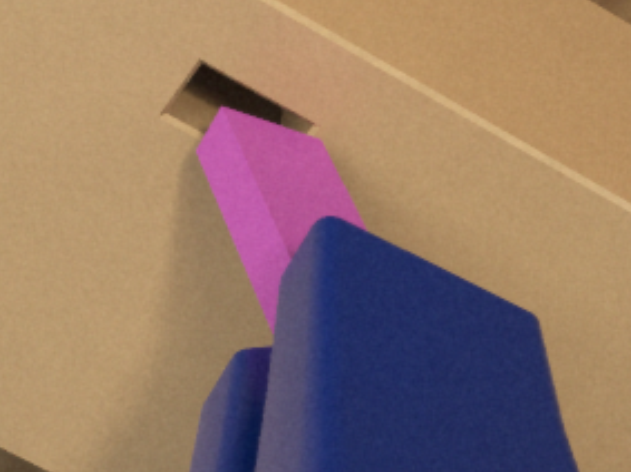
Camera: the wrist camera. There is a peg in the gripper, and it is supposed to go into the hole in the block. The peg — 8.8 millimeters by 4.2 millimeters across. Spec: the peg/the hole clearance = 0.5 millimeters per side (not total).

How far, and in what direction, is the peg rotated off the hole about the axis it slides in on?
3 degrees counterclockwise
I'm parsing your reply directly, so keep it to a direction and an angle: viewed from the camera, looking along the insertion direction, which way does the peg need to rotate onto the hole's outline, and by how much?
clockwise 3°
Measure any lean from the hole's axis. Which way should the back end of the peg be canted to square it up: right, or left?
It should be canted left.
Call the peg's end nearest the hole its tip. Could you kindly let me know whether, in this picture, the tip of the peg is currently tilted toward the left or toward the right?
The tip is tilted toward the left.
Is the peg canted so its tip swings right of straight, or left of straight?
Left
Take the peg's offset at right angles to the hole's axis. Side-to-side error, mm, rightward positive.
2 mm
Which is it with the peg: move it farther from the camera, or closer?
Move it closer to the camera, 1 mm.
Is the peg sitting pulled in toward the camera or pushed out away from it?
Pushed out away from the camera, 1 mm.
